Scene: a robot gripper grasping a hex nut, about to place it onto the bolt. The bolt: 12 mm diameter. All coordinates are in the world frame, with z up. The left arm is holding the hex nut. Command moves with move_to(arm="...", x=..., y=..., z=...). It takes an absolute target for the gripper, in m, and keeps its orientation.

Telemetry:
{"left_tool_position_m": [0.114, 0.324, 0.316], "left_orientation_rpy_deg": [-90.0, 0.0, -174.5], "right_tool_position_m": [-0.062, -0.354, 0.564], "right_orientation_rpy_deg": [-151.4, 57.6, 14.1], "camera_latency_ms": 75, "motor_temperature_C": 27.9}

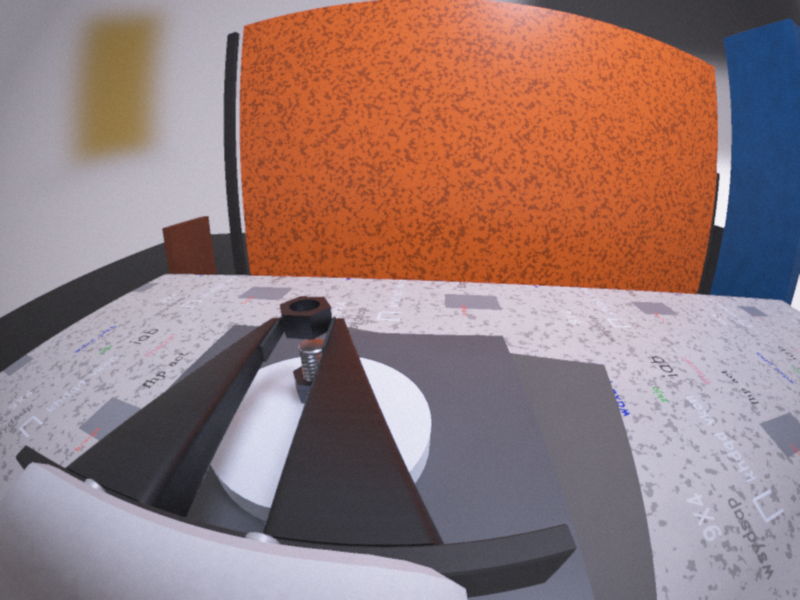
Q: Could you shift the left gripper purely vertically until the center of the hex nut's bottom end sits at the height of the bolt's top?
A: move_to(arm="left", x=0.114, y=0.324, z=0.310)

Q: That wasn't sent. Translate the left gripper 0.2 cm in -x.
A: move_to(arm="left", x=0.112, y=0.324, z=0.316)
